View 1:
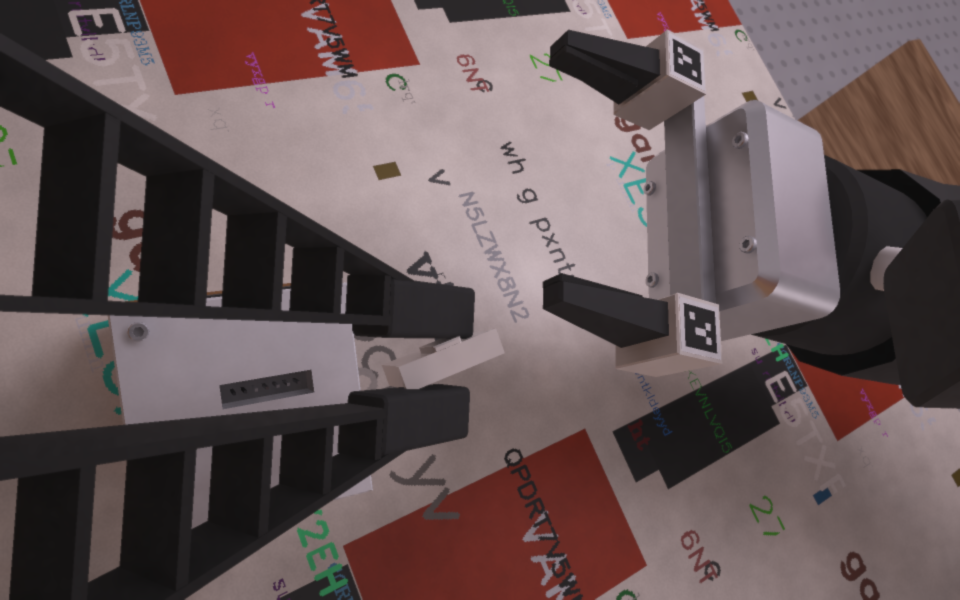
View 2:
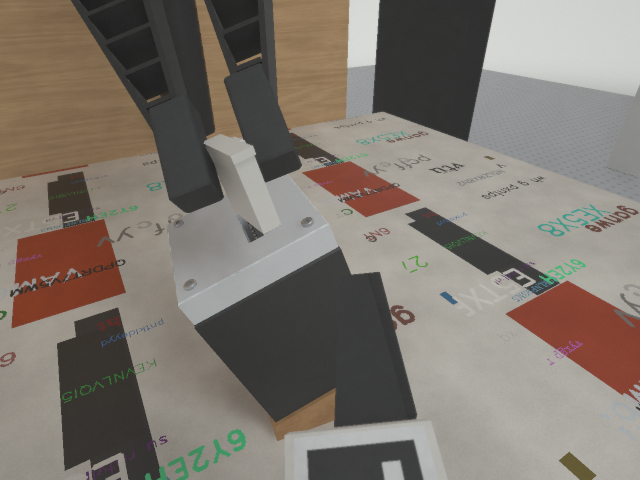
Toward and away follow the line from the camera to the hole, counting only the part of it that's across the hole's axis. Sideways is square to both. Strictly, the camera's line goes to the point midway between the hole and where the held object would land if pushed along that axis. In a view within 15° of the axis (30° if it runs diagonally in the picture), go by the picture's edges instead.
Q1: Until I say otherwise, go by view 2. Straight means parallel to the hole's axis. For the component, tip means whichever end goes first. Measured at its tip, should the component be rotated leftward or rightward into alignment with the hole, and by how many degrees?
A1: Rightward, 5°
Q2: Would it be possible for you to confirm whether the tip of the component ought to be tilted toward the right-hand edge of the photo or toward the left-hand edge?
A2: It ought to be tilted toward the right-hand edge.
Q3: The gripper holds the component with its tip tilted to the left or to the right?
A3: The tip is tilted to the left.
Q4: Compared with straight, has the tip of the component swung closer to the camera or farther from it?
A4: closer
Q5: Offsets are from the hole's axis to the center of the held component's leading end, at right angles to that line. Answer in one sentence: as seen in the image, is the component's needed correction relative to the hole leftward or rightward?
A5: Its needed correction is leftward.
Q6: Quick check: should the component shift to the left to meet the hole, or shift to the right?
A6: It should shift to the left.
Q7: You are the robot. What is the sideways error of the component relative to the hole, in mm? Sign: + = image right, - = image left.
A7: +3 mm
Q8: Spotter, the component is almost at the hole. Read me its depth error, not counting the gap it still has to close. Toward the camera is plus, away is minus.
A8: +33 mm
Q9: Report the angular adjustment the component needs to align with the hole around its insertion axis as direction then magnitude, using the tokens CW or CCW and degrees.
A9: CW 12
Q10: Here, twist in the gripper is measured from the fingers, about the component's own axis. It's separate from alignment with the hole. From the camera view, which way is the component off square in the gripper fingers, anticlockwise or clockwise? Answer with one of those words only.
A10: anticlockwise
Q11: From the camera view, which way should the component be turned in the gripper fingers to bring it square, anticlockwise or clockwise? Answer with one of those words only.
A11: clockwise
